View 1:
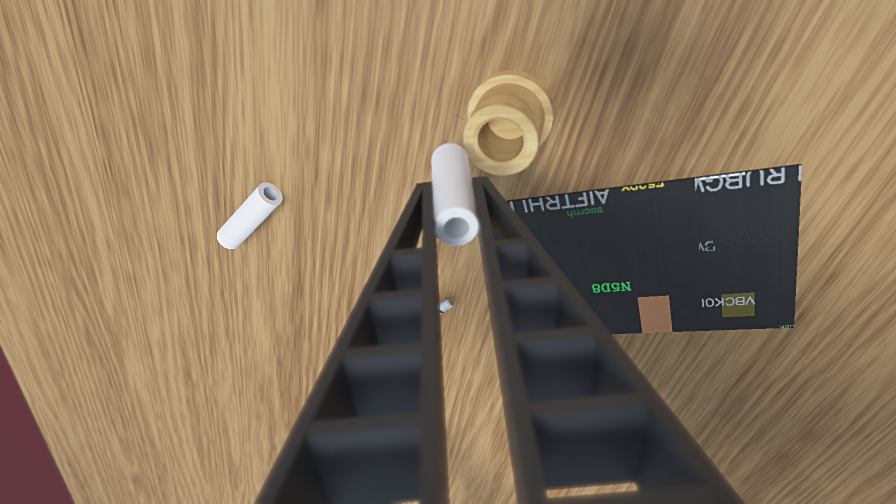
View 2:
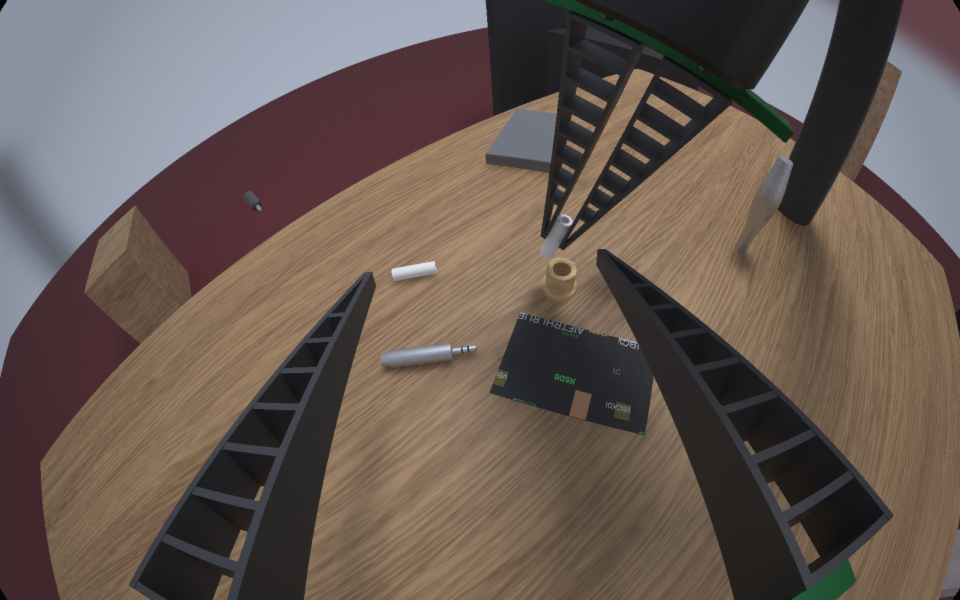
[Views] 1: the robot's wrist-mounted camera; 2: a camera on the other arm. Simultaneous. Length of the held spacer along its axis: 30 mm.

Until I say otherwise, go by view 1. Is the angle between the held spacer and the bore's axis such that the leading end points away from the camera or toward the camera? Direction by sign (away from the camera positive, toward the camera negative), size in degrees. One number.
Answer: 8
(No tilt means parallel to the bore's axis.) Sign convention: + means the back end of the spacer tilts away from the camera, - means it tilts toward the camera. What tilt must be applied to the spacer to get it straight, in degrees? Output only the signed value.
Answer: +8
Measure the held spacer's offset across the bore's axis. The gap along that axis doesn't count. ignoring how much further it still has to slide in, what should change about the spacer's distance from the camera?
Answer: make it closer
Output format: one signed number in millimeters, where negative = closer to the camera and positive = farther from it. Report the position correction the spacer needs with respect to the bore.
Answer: -4.9
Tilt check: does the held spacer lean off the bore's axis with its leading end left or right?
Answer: Left
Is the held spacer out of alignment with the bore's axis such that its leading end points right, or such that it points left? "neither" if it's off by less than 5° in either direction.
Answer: Left
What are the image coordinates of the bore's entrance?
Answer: [499, 142]
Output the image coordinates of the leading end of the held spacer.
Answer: [449, 160]
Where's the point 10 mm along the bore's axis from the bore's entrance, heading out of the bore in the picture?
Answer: [492, 161]
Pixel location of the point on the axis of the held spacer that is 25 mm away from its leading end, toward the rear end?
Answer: [455, 215]
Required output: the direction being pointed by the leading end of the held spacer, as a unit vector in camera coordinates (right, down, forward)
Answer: [-0.03, -0.56, 0.83]
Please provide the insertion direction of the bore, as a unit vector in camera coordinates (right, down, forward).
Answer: [0.24, -0.58, 0.78]
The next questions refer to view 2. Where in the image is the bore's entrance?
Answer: [561, 268]
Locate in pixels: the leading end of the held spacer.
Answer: [547, 252]
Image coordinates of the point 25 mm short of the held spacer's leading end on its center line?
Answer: [562, 225]
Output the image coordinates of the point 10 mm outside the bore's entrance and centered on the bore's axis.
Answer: [563, 256]
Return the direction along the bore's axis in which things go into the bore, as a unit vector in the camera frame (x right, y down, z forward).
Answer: [0.07, 0.59, 0.80]
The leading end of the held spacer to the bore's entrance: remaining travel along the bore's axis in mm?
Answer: 8.8 mm
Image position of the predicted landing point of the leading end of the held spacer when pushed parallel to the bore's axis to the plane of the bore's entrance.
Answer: [546, 262]
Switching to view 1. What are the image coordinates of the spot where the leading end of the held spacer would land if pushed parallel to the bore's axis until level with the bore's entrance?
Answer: [458, 143]
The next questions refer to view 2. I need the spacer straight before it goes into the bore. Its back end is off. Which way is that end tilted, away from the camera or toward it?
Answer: Toward the camera.
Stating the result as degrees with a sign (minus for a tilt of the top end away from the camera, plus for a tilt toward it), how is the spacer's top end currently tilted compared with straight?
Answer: +4°
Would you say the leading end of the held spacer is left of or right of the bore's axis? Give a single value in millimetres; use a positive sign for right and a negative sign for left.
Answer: -9.9
